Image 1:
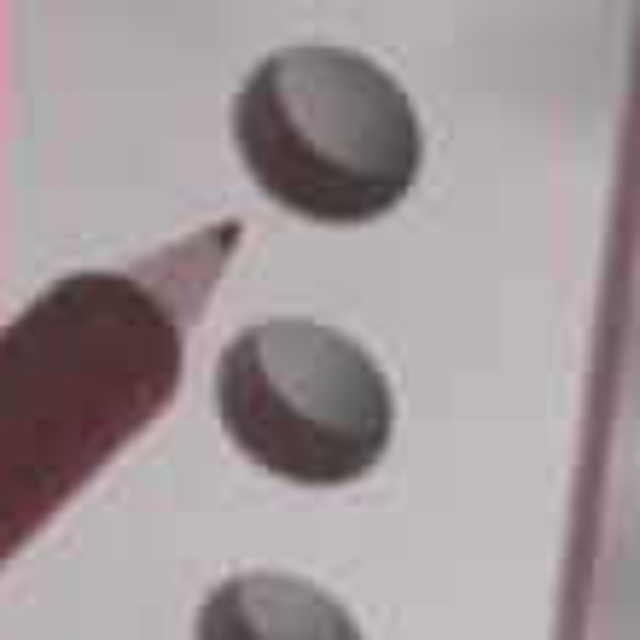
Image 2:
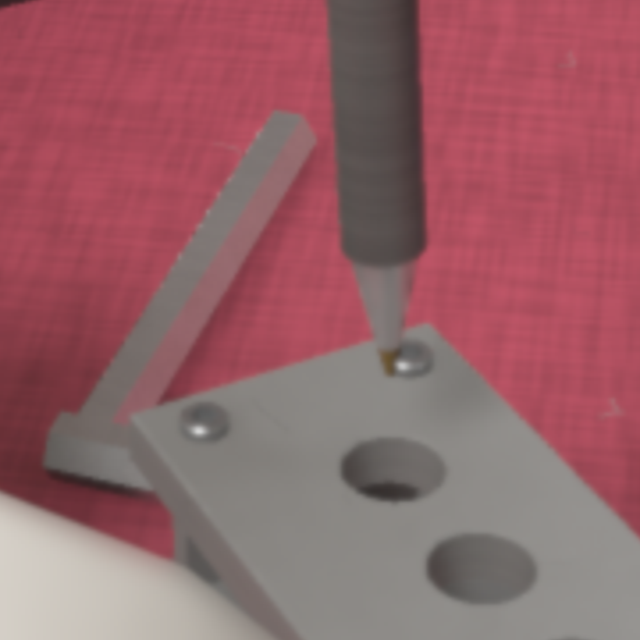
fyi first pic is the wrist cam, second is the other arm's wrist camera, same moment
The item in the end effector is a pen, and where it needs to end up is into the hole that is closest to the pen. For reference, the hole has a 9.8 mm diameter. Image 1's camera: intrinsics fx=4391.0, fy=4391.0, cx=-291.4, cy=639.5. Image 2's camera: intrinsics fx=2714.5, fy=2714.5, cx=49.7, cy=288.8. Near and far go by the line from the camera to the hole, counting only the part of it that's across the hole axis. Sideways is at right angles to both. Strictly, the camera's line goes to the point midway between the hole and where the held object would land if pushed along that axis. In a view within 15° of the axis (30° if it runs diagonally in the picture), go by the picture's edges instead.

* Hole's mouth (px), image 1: (327, 136)
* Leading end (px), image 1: (236, 225)
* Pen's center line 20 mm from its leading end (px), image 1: (53, 398)
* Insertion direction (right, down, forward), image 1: [0.46, -0.51, 0.73]
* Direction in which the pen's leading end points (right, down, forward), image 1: [0.50, -0.46, 0.73]
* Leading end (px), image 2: (390, 375)
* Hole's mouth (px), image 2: (393, 467)
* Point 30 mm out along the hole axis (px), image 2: (402, 200)
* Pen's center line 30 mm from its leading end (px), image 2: (376, 92)
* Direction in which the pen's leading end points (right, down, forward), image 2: [0.11, 0.83, 0.55]
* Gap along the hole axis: 10.9 mm
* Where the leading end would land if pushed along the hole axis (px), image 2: (387, 467)
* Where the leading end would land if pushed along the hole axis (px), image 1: (317, 130)

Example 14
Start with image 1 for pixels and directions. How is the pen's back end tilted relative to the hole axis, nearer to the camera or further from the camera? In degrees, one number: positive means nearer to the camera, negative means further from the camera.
1

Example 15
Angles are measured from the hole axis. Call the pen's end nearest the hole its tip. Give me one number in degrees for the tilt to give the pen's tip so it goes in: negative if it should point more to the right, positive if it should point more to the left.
+4°

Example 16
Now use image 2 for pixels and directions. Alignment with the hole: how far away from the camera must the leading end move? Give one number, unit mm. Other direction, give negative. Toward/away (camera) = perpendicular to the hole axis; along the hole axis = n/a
0.1

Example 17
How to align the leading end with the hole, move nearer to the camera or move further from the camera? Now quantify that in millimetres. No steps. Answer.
Further, 0.1 mm
